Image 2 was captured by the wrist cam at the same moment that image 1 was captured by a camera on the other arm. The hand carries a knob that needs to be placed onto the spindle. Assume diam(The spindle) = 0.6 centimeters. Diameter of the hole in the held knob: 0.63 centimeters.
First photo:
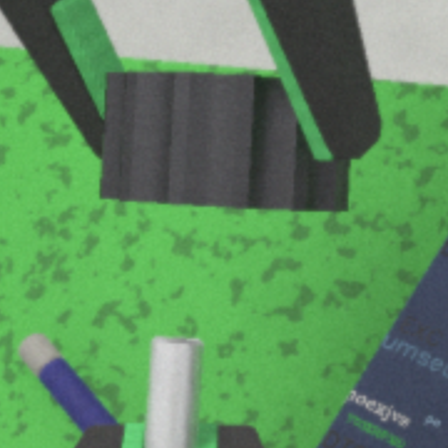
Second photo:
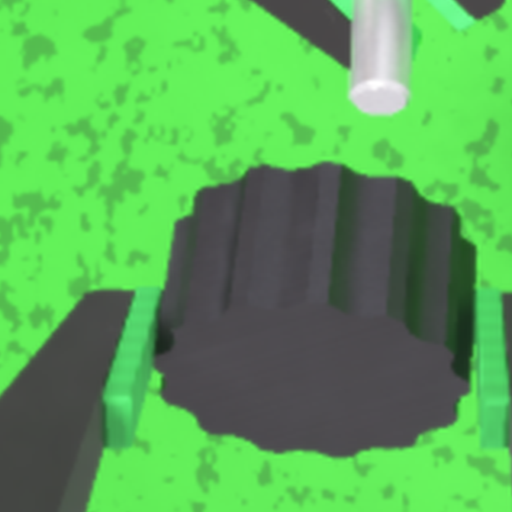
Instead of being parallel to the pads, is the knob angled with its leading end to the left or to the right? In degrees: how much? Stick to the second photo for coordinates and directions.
right, 3 degrees
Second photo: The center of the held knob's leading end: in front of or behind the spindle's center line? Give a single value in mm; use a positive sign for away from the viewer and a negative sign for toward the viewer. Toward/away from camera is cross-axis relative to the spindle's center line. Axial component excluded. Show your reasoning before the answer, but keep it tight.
The second photo: leading end at [325, 247], spindle at [380, 101]
The first photo: leading end at [223, 204], spindle at [177, 337]
Let g be the gap along the axis, d the offset away from the second photo's camera, and s the offset to the right in the second photo
s ≈ -4.8 mm
In the second photo it looks 13.6 mm out along the axis: 0.84 g + 0.54 d + 0.01 s = 13.6
In the first photo it looks 4.1 mm across the axis (right is positive): 0.74 d - 0.67 s = 4.1
Solving: g = 15.5 mm, d = 1.2 mm
Answer: +1.2
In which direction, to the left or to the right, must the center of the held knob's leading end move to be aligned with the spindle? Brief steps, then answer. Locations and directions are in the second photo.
Leading end at [325, 247], spindle at [380, 101]
Gap along the axis ≈ 15.3 mm
Pushed straight on, it lands at [330, 107]
Its miss has a component of 48.9 px to the left
Scale that way ≈ 10.27 px/mm
Offset = 48.9 / 10.27 = 4.8 mm
Answer: right
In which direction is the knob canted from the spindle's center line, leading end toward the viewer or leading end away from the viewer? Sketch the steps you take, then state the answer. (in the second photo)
If it were straight, the knob would be seen about 62° from end-on
It's seen about 58° from end-on
Its back end leans 62 - 58 = 4° toward the viewer, so its leading end points away from the viewer
Answer: away
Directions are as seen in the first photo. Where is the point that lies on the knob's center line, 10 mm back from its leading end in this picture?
[228, 116]
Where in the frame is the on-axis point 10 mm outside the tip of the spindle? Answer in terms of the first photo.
[183, 250]
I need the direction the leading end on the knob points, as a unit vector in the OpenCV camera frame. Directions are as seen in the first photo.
[-0.05, 1.00, -0.03]
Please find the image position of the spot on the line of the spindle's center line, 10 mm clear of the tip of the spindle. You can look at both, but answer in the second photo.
[378, 191]
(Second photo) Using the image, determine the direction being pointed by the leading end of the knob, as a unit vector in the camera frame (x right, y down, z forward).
[0.04, -0.74, 0.67]
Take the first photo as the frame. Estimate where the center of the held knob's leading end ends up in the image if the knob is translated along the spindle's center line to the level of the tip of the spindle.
[214, 340]
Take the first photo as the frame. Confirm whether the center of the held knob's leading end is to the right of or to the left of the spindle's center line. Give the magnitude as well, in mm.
right, 4.2 mm
